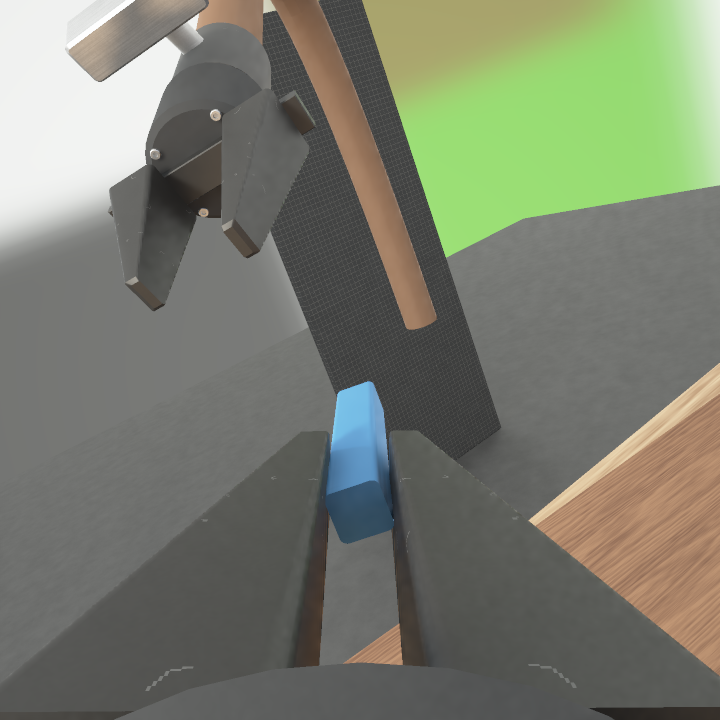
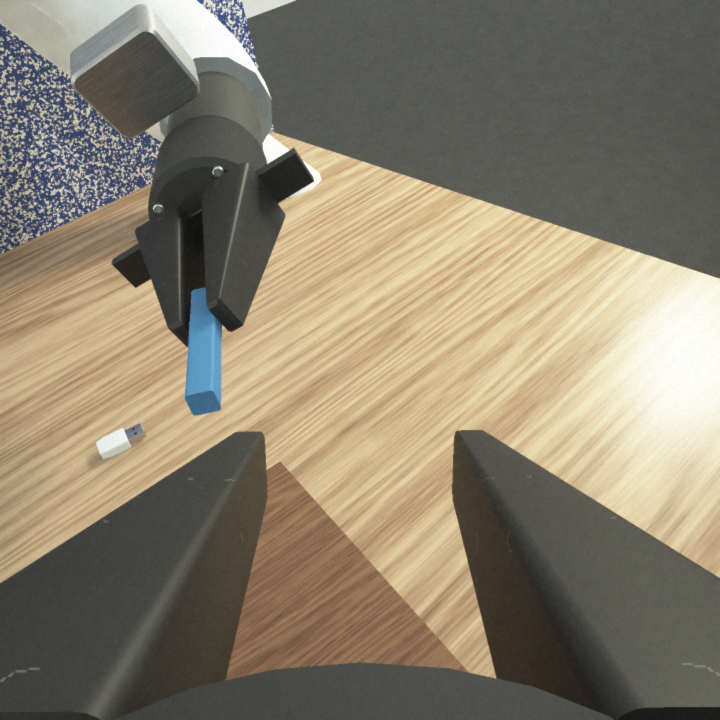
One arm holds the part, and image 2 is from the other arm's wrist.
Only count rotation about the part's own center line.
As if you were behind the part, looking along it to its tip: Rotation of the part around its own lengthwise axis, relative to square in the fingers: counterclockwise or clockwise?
Counterclockwise
